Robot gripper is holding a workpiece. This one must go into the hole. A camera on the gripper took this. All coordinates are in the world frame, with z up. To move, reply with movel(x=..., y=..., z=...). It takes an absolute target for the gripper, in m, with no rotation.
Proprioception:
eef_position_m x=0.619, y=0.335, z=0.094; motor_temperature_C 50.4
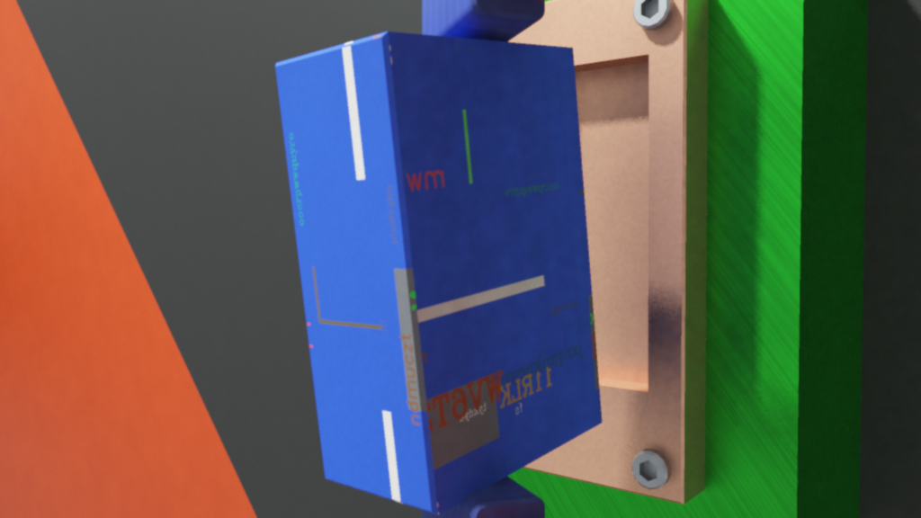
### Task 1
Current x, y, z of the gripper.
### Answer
x=0.619, y=0.335, z=0.094

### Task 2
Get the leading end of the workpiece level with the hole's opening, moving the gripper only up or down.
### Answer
movel(x=0.619, y=0.335, z=0.074)

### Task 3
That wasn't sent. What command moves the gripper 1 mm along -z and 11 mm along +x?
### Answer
movel(x=0.630, y=0.335, z=0.093)
